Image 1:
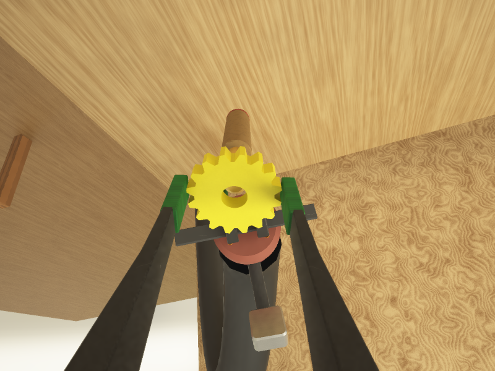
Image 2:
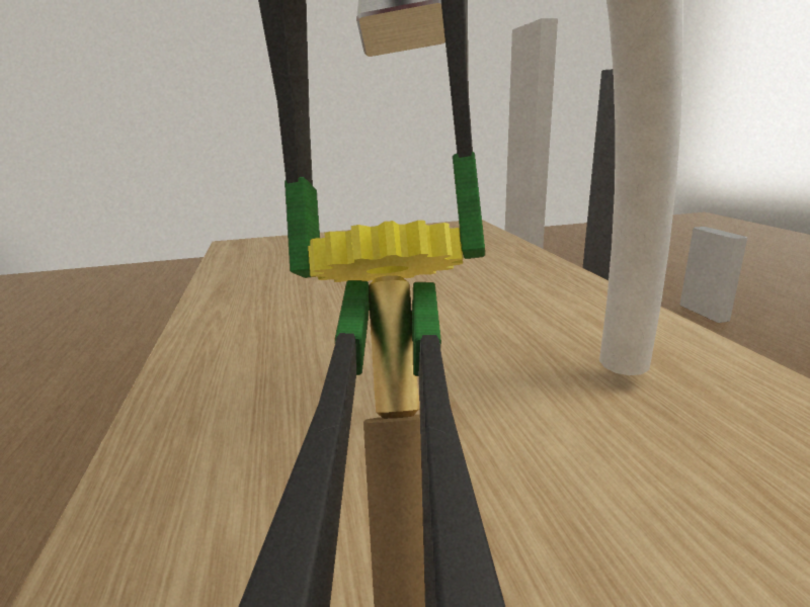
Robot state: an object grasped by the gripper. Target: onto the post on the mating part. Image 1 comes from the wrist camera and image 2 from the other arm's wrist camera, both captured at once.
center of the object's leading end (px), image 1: (234, 187)
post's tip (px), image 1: (235, 184)
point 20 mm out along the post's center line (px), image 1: (234, 203)
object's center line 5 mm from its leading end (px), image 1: (234, 192)
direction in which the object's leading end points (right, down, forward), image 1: [0.00, -0.53, 0.85]
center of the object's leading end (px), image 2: (387, 269)
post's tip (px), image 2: (388, 279)
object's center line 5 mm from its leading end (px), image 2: (386, 254)
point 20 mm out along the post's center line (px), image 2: (384, 219)
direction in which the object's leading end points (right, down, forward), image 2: [0.10, 0.99, -0.09]
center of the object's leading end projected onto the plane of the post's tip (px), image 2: (388, 279)
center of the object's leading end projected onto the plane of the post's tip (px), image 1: (235, 184)
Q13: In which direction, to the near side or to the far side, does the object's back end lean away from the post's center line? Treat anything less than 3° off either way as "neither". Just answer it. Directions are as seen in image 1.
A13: far side
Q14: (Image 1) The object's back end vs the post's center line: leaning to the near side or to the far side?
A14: far side
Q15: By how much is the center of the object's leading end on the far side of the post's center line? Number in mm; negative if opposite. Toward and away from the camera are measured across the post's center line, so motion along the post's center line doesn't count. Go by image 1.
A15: -0.1
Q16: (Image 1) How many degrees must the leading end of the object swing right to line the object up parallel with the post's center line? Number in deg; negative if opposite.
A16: 0
